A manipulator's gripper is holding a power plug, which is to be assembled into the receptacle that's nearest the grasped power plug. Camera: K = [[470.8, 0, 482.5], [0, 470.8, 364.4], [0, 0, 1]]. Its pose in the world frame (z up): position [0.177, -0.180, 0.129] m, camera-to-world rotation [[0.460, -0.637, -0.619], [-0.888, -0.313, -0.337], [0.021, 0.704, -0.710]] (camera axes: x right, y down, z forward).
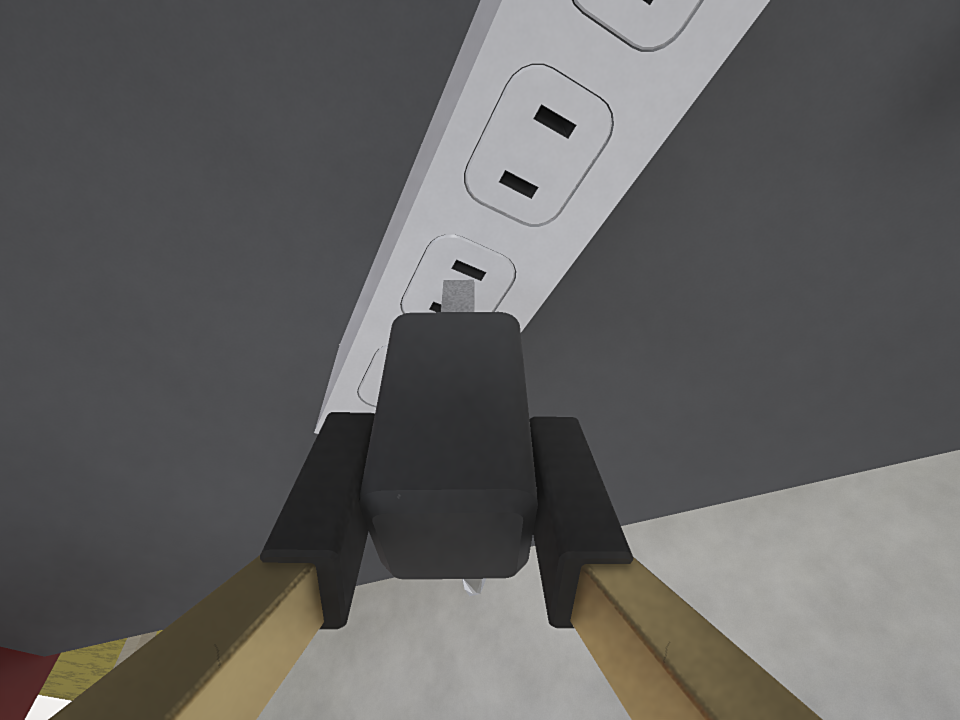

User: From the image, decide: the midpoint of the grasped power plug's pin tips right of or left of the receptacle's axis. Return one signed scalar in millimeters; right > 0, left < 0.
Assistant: 0.8
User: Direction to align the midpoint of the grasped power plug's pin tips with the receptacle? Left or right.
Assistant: Left
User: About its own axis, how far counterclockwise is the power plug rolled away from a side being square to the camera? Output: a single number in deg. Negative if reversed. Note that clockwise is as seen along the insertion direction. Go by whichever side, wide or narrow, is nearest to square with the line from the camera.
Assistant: 4
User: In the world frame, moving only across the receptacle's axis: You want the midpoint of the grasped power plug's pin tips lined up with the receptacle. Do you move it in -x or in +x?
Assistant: -x
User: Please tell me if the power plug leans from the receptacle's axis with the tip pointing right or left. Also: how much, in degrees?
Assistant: 0°
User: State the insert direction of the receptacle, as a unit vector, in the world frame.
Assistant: [0.00, 0.00, -1.00]
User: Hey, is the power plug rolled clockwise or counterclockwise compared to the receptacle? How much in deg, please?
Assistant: Counterclockwise, 27°
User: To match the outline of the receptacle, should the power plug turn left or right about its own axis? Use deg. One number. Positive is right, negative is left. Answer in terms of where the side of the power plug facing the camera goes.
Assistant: 27
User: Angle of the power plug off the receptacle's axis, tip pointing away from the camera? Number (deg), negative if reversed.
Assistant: -1
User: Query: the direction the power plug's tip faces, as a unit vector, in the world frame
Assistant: [0.02, 0.00, -1.00]
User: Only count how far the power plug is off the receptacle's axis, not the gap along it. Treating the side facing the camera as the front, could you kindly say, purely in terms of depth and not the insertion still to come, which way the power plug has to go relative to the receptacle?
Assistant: Toward the back
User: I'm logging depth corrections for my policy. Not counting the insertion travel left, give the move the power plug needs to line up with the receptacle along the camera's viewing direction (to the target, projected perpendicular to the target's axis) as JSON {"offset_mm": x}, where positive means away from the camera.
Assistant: {"offset_mm": 1.9}
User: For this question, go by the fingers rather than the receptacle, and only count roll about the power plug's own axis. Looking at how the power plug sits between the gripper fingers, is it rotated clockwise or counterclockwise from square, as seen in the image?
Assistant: Counterclockwise
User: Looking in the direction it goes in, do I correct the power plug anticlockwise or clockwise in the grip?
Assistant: clockwise
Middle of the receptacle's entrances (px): [456, 291]
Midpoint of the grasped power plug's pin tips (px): [460, 305]
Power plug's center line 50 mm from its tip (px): [452, 527]
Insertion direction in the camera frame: [-0.02, -0.70, 0.71]
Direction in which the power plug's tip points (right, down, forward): [-0.01, -0.72, 0.70]
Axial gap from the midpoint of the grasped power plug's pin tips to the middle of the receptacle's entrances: 7.8 mm
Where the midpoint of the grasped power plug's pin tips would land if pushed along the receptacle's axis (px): [460, 284]
